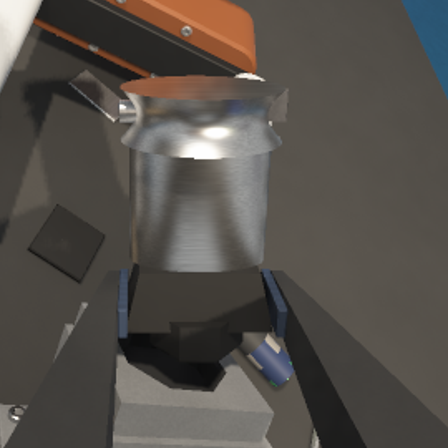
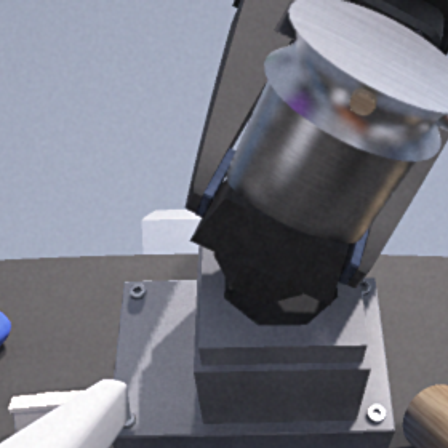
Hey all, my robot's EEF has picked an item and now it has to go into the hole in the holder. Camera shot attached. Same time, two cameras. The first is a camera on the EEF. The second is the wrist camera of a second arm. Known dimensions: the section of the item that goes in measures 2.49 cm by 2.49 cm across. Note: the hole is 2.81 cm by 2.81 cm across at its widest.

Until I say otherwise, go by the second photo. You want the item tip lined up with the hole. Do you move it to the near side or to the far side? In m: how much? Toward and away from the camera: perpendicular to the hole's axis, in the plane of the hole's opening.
Far side, 0.0003 m

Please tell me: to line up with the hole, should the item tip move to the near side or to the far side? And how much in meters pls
Far side, 0.0003 m

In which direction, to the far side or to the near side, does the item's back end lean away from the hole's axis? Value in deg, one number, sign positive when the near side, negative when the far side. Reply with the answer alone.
-1

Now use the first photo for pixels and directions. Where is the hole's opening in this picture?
(170, 353)

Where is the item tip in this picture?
(194, 333)

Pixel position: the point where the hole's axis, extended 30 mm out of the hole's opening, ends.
(206, 255)

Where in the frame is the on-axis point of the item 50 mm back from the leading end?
(199, 162)

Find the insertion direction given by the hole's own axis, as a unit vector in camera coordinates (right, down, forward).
[-0.31, 0.94, 0.15]

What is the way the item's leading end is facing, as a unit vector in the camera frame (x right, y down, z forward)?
[0.00, 0.96, 0.27]

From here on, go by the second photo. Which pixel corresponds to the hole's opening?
(280, 278)

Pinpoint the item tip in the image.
(261, 263)

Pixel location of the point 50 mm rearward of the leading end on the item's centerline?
(342, 122)

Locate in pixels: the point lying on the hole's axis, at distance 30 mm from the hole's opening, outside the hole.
(283, 201)

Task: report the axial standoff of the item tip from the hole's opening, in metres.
0.0068 m

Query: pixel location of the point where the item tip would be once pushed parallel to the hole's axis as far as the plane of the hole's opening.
(261, 279)

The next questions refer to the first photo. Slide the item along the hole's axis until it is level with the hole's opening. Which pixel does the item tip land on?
(186, 355)

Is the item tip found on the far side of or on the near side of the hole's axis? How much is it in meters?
Far side, 0.0029 m

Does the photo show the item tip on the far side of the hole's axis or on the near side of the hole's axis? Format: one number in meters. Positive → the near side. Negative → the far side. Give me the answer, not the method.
-0.0029
